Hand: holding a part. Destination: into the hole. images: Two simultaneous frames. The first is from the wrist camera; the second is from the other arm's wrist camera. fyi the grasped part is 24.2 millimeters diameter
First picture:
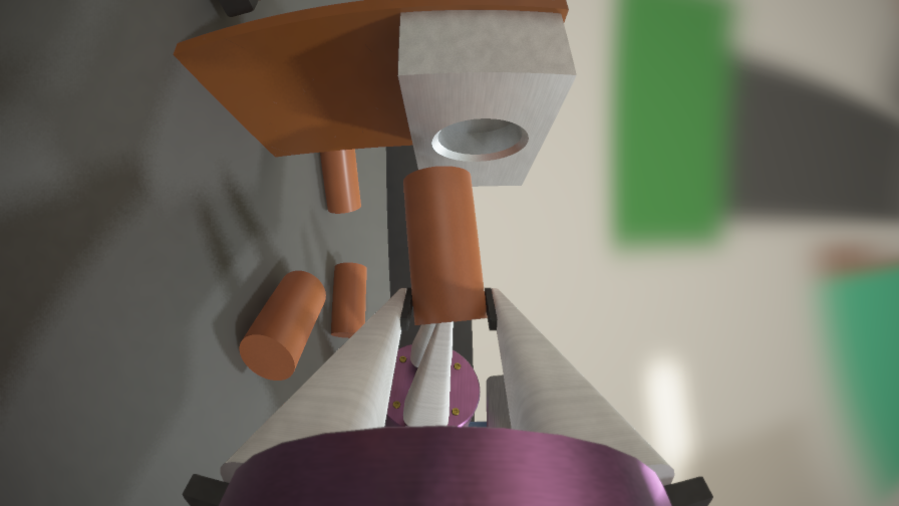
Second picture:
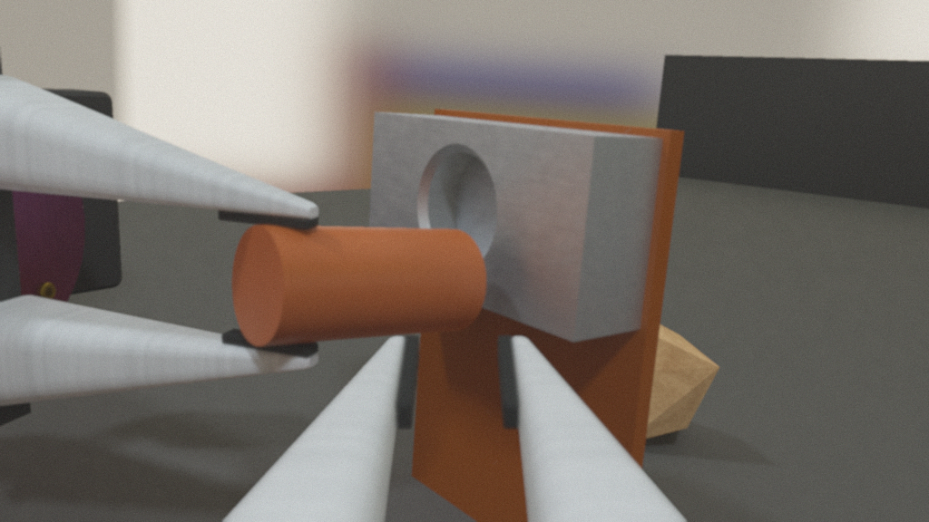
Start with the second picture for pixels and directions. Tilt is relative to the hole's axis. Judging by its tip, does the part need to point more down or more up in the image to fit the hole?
up
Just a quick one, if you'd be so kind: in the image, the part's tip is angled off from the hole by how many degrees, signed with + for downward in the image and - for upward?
+4°
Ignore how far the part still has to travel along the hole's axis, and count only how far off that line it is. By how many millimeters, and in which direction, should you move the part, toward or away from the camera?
8.2 mm away from the camera
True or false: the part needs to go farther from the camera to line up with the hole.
True
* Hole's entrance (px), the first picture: (480, 142)
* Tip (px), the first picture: (437, 179)
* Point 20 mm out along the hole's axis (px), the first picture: (484, 198)
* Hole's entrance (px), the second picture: (454, 208)
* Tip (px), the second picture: (453, 279)
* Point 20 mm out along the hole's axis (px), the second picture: (388, 210)
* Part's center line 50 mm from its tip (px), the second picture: (256, 285)
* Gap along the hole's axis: 0.0085 m
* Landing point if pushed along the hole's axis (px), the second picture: (480, 276)
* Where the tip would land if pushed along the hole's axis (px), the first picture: (436, 158)
